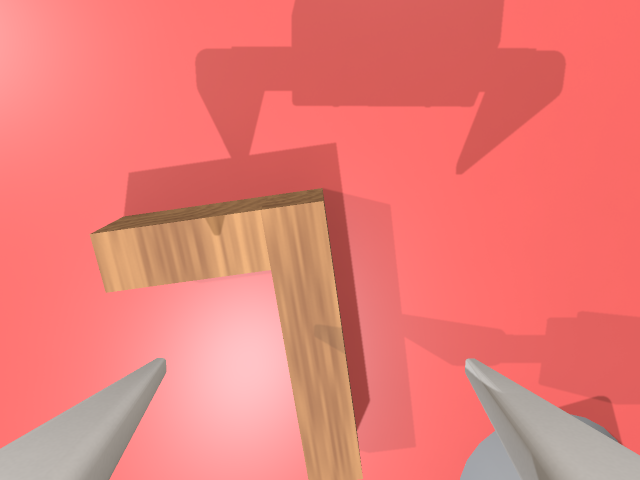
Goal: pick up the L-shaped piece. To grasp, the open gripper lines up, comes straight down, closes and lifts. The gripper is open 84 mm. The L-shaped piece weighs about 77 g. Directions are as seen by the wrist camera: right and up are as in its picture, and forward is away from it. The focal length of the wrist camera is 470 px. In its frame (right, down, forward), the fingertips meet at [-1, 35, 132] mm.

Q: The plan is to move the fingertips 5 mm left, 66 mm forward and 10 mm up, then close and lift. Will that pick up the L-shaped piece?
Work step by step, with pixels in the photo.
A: Open fingertips: [205, 298] and [404, 299]
Their height above the table: 11 mm
Way in: clear.
The fingers overlap it by 20 mm from their tips.
Width at the pads: 23 mm
Once gripped, the pads press on it about 10° from head-on.
Weight: about 77 g
Center of mass: [275, 305], 15 mm horizontally from the middle of where it's gripped
The pads can hold that.
Answer: Yes

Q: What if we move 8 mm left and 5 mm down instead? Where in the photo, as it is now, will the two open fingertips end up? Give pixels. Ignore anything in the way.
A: [136, 383] and [435, 383]

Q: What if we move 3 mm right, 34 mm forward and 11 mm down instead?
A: [205, 371] and [443, 371]

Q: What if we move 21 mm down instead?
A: [166, 440] and [465, 440]

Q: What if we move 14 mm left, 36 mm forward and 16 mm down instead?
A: [160, 383] and [394, 383]
